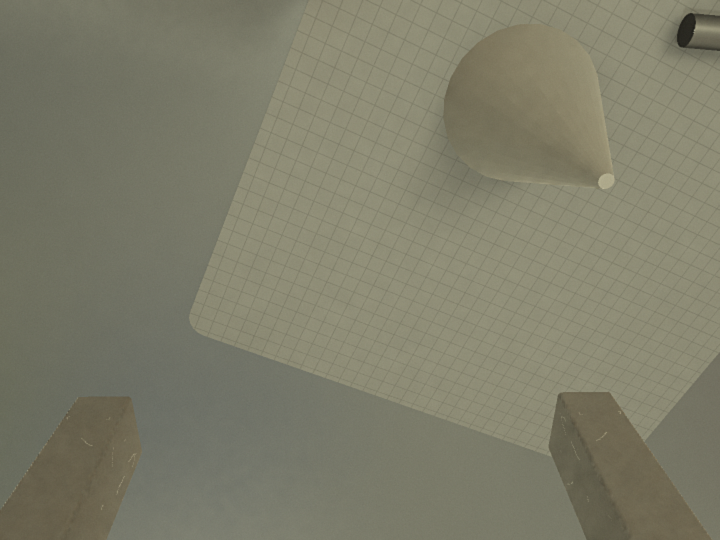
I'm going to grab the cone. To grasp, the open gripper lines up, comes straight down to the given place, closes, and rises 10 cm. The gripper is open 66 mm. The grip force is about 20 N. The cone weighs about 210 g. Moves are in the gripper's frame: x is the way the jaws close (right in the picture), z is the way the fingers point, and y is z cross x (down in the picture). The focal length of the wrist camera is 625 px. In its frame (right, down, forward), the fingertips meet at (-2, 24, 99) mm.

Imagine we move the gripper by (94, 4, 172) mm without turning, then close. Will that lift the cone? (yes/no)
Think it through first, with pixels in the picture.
Open fingertips: (494, 146) and (653, 146)
Their height above the table: 83 mm
Way in: clear.
The fingers overlap it by 38 mm from their tips.
Width at the pads: 29 mm
Once gripped, the pads press on it about 20° from head-on.
Weight: about 210 g
Center of mass: (537, 121), 2 mm horizontally from the middle of where it's gripped
The pads can hold that.
Answer: yes
